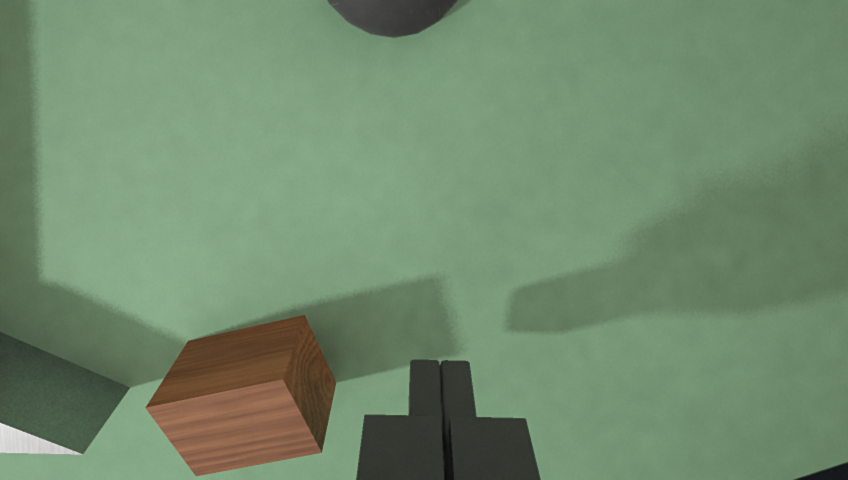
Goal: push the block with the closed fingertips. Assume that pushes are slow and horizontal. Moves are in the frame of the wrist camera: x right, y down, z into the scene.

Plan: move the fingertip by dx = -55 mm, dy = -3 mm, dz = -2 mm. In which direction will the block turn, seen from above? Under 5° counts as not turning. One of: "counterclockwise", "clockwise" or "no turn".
counterclockwise

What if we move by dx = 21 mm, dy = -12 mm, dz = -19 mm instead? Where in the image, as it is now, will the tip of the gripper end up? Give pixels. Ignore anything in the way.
(518, 353)
